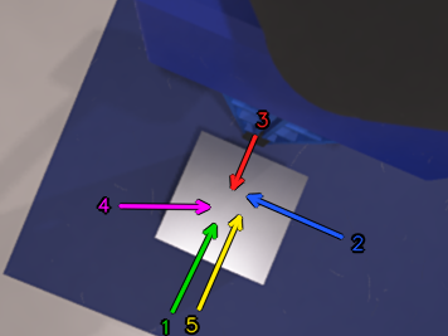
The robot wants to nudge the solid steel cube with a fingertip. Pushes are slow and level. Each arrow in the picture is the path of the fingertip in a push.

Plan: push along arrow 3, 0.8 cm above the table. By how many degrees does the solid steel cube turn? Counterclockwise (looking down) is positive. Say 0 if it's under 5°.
0
